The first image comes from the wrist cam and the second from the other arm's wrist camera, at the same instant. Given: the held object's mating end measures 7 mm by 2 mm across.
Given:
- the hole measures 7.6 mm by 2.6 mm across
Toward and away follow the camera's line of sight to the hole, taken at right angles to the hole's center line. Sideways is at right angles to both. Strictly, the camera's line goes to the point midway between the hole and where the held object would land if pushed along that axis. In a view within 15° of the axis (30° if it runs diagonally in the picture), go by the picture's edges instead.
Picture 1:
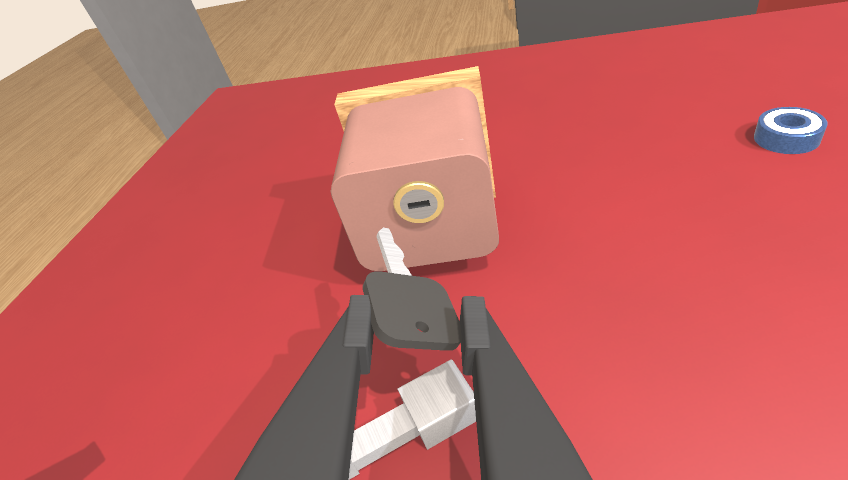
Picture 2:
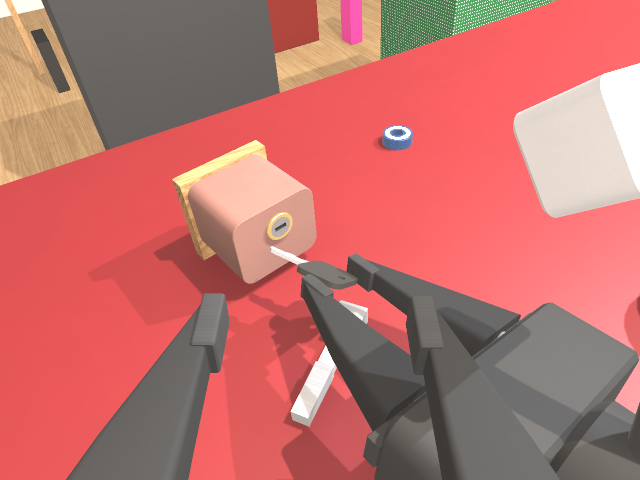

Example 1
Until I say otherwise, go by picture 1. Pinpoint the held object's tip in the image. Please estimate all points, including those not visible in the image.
(385, 230)
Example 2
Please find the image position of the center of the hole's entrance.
(418, 204)
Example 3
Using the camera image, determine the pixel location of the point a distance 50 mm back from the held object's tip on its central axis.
(424, 343)
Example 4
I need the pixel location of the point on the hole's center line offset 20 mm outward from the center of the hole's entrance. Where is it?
(418, 243)
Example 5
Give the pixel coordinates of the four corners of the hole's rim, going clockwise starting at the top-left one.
(407, 203), (428, 199), (430, 205), (408, 209)
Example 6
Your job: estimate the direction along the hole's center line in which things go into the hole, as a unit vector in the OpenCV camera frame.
[0.00, -0.67, 0.74]
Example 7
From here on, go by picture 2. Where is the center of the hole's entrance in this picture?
(280, 227)
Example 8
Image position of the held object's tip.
(270, 248)
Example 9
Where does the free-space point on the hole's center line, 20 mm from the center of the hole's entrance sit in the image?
(302, 244)
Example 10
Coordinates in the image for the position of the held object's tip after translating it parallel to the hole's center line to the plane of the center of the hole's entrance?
(263, 241)
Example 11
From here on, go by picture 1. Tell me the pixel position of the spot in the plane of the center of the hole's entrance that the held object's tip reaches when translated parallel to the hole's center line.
(386, 217)
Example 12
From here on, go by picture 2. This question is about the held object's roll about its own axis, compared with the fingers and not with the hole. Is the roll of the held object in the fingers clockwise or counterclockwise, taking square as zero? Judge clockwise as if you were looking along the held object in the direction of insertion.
clockwise
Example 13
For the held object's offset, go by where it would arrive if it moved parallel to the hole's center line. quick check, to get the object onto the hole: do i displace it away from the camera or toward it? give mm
away from the camera, 3 mm
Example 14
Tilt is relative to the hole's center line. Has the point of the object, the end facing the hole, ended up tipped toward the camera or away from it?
Toward the camera
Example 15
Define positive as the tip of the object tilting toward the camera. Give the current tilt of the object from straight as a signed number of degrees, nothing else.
8
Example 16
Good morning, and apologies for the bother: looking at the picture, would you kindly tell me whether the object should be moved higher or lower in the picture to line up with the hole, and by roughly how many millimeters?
Higher, by 12 mm
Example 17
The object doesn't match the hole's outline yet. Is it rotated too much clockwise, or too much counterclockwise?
It's rotated too much clockwise.
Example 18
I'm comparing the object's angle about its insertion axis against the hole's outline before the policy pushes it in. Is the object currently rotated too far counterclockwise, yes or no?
No.
